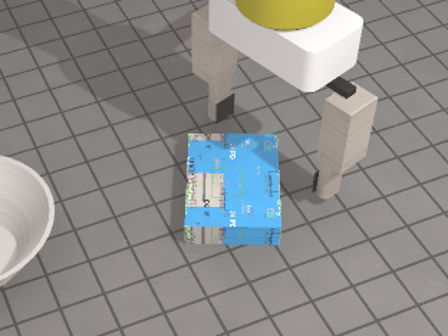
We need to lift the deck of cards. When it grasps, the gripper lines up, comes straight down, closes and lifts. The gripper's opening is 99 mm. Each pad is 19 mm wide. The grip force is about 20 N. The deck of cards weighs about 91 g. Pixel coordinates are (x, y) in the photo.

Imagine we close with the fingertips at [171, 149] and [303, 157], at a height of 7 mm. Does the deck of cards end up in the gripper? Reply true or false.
true
